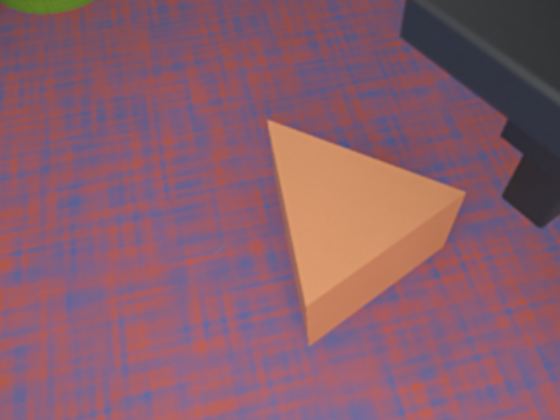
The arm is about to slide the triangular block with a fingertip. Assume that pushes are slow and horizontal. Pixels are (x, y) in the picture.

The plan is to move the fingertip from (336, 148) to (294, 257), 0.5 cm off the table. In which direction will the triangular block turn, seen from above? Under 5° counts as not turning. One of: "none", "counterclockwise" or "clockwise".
counterclockwise
